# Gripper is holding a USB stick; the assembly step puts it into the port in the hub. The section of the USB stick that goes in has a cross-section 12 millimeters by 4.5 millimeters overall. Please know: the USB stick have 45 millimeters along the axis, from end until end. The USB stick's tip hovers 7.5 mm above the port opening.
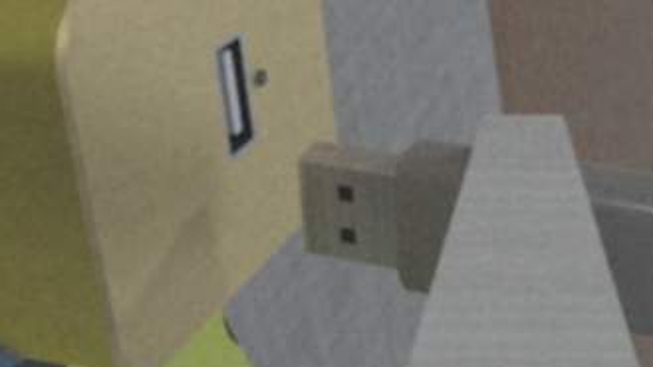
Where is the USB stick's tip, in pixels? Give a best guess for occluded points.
x=308, y=196
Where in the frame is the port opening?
x=234, y=96
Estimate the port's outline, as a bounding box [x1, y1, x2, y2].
[215, 35, 253, 157]
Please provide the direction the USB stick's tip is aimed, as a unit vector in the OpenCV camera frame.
[-0.96, -0.11, 0.27]
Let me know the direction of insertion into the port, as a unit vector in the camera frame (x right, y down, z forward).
[-0.95, -0.04, 0.31]
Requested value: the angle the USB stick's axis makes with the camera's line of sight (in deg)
66
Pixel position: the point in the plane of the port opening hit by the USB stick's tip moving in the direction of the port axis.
x=249, y=189
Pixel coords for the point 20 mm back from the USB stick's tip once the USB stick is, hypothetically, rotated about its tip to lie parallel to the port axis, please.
x=477, y=214
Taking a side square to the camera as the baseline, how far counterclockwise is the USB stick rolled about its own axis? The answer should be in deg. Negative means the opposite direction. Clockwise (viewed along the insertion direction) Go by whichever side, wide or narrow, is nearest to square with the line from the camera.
+34
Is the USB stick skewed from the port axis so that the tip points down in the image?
No
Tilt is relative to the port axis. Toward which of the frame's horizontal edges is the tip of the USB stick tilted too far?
Toward the top edge
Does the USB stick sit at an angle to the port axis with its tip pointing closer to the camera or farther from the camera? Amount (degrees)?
3 degrees closer
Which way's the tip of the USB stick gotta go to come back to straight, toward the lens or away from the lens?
Away
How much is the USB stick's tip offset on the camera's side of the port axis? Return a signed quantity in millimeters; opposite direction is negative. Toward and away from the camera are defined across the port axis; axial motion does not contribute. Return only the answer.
-5.6
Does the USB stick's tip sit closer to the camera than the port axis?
No
